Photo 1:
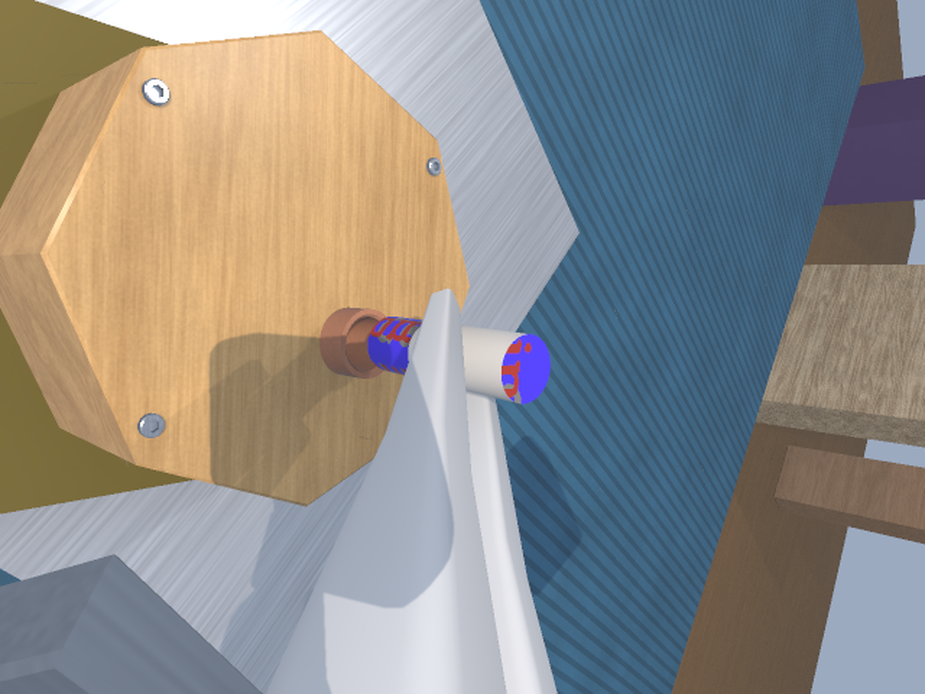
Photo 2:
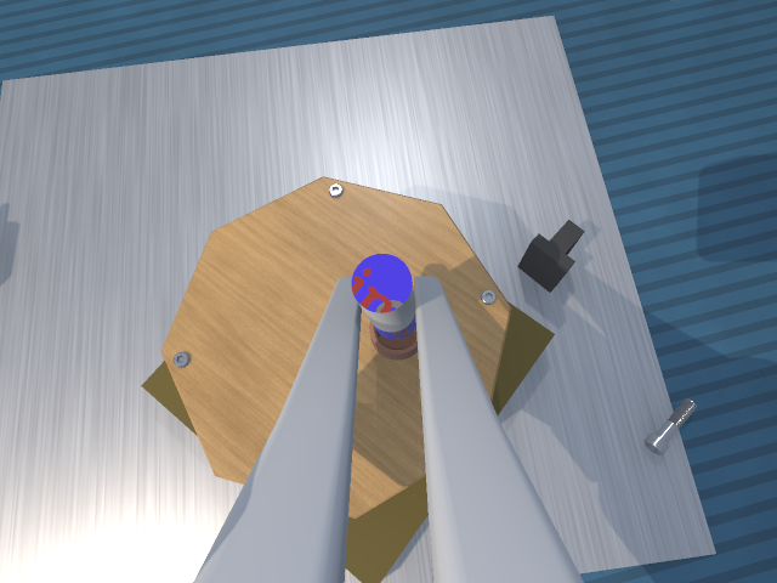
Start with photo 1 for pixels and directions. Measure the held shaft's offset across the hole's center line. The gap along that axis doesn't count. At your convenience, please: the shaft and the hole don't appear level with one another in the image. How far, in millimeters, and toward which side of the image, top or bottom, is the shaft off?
Toward the top, 0.8 mm
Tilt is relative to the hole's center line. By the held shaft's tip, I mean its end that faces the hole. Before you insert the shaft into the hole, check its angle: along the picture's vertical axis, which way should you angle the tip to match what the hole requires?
Down
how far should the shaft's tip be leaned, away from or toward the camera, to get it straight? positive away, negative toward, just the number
-7°
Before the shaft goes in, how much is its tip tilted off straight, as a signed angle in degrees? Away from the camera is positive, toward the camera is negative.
+7°
